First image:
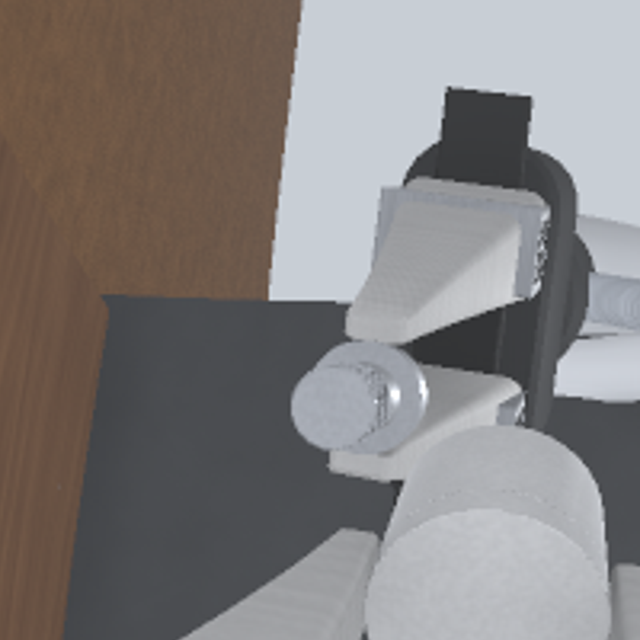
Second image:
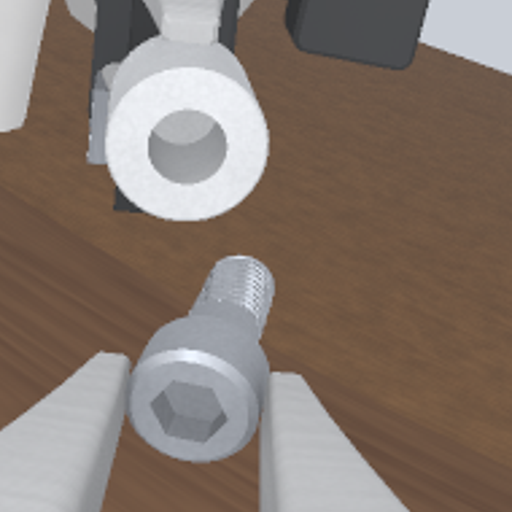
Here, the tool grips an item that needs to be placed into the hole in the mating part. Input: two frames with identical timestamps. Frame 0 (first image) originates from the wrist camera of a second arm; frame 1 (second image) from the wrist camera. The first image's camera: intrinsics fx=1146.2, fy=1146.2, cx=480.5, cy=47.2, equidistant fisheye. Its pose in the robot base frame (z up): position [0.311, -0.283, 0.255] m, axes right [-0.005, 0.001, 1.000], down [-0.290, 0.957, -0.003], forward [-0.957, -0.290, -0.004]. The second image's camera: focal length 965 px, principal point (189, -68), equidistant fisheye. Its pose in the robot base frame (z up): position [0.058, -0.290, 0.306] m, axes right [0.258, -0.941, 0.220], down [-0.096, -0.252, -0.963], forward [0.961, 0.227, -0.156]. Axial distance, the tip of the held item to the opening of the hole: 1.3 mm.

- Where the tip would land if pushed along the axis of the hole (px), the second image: (240, 280)
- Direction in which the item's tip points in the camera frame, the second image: [0.22, -0.08, 0.97]
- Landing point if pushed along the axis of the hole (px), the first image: (330, 412)
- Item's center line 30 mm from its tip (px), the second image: (198, 389)
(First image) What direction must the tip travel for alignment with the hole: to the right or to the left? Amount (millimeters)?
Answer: Right, 21.6 mm
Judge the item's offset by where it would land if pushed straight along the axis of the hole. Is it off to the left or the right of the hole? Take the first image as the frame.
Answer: left
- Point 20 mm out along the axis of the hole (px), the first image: (508, 455)
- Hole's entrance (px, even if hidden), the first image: (500, 517)
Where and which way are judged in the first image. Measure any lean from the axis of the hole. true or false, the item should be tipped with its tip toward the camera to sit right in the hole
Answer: false
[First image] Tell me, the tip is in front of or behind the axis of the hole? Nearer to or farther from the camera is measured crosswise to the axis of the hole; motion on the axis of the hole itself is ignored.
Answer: In front
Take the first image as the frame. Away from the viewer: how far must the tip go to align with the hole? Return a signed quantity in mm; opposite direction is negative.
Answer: 5.6
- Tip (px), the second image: (241, 284)
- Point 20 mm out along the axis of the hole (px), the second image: (195, 201)
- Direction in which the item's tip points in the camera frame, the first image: [-0.04, -0.25, -0.97]
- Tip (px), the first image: (332, 408)
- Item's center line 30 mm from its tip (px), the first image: (368, 396)
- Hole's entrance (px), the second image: (187, 147)
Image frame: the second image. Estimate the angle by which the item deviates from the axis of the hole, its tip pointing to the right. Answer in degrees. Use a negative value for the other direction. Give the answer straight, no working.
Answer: 14.7
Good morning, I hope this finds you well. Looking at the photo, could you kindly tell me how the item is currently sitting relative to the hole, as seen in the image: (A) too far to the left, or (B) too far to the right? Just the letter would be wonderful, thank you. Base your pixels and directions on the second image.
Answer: B
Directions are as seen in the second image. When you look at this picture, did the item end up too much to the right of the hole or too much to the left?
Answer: right
